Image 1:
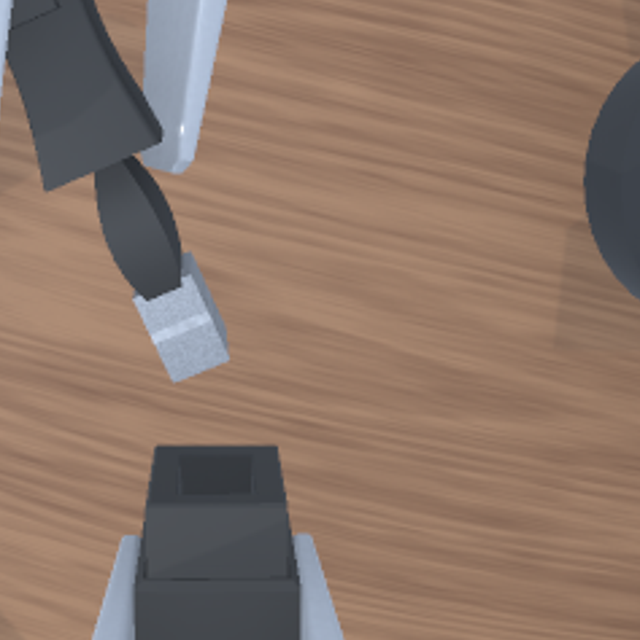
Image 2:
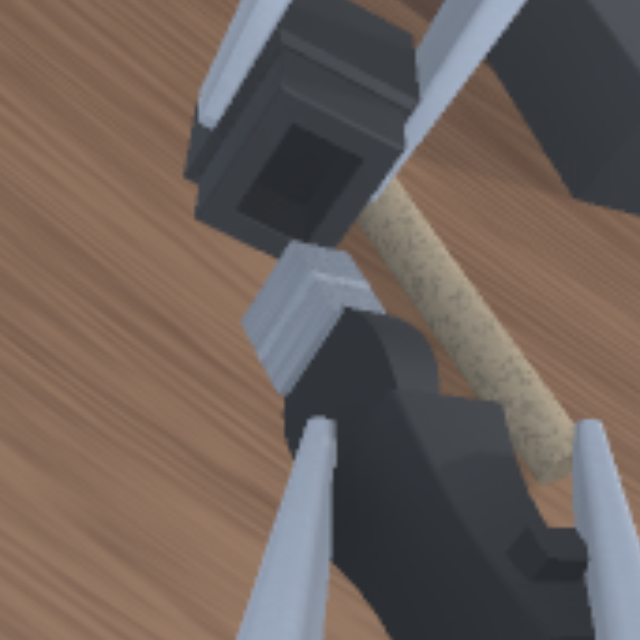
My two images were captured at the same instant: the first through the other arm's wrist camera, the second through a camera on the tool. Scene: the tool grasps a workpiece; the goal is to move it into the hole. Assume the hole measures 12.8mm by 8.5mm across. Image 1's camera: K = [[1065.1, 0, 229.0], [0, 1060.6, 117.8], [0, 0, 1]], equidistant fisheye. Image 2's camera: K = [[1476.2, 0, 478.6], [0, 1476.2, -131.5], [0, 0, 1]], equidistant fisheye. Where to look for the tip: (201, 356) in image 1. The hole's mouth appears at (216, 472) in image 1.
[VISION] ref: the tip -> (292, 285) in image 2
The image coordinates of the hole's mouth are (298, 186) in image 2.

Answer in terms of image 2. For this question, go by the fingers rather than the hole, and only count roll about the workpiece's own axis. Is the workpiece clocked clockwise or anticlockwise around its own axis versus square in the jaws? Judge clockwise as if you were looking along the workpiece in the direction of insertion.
clockwise

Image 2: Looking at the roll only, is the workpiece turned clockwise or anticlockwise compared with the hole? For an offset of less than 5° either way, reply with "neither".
neither

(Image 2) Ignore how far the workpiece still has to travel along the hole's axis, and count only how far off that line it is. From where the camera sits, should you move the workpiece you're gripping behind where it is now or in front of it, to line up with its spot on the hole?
In front

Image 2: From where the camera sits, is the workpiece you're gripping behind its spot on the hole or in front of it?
Behind

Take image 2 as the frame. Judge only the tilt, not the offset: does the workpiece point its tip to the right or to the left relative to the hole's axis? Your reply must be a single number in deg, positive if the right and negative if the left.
-22

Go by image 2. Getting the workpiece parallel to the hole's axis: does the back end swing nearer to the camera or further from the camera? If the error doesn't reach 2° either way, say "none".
nearer

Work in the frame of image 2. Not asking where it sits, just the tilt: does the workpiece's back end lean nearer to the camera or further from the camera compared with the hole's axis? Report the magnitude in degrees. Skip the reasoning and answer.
8° further
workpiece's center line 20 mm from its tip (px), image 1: (130, 203)
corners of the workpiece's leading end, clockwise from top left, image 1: (176, 352), (226, 331), (229, 360), (175, 382)
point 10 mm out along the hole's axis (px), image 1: (215, 392)
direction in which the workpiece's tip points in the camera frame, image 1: [0.40, 0.91, 0.11]
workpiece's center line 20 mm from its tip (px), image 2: (371, 421)
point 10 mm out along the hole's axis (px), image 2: (296, 236)
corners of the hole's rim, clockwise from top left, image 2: (293, 124), (362, 160), (303, 244), (235, 211)
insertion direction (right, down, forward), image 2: [-0.09, -0.32, 0.94]
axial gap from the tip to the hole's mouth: 13 mm
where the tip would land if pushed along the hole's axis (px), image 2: (295, 215)
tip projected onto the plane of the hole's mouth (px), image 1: (203, 462)
